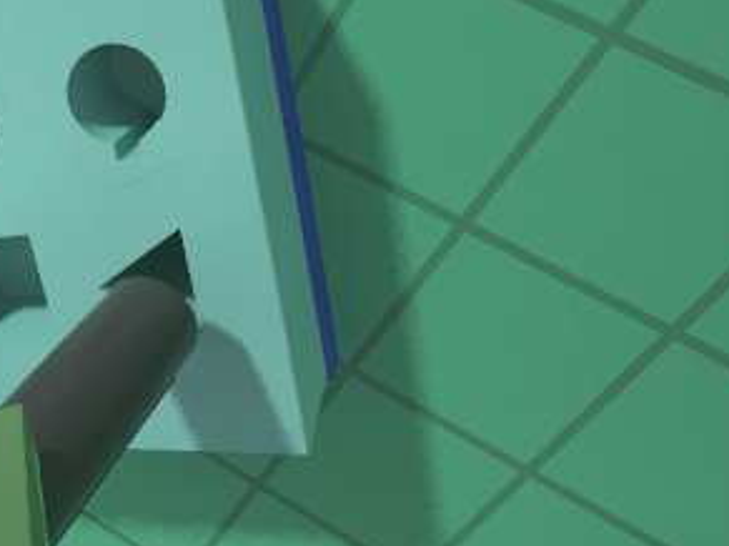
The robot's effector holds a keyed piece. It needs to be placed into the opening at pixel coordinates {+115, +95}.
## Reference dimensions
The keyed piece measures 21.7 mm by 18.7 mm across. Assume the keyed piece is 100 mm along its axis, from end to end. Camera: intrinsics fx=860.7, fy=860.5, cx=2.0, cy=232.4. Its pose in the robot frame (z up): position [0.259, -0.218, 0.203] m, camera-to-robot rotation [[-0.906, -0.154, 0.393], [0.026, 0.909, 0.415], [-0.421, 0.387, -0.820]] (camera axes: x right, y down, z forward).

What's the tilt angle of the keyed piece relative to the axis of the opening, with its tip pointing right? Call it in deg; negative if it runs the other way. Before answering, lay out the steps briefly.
Tip at (150, 321)
30 mm back along its center line: (74, 412)
If it were straight, that would be at (97, 411)
The difference has a component of 24.0 px left
At about 6.14 px/mm, that's 24.0 / 6.14 = 3.9 mm
Its tail end leans asin(3.9 / 30) = 7° that way, so its tip points right
=> +7

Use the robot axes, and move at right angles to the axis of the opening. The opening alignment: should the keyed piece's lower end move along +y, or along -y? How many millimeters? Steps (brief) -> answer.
Move right ≈ -12.6 mm, along [-1.00, 0.03, 0.00]
Move toward the bottom of the picture ≈ -39.1 mm, along [0.03, 1.00, 0.00]
y: -12.6 × 0.03 + -39.1 × 1.0 = -39.5 mm
=> -y, 39.5 mm

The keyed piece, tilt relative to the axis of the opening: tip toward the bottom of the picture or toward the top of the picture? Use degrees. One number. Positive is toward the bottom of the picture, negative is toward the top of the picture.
-3

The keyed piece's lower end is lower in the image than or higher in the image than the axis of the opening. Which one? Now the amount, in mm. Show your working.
Tip at (150, 321), opening at (115, 95)
Gap along the axis ≈ 10.5 mm
Pushed straight in, it lands at (165, 296)
Its miss has a component of 190.6 px toward the bottom of the picture
Scale that way ≈ 4.87 px/mm
Offset = 190.6 / 4.87 = 39.1 mm
=> lower, 39.1 mm

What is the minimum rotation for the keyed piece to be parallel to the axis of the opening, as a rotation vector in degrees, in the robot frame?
[3, -8, 0]

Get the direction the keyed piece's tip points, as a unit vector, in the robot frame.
[-0.13, -0.05, -0.99]

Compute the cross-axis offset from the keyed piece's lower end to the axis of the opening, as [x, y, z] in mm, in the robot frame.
[11.4, -39.5, 0.0]

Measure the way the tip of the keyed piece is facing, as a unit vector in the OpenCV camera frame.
[0.54, -0.41, 0.74]

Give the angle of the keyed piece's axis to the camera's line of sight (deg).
40°

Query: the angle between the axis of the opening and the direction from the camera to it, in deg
23°
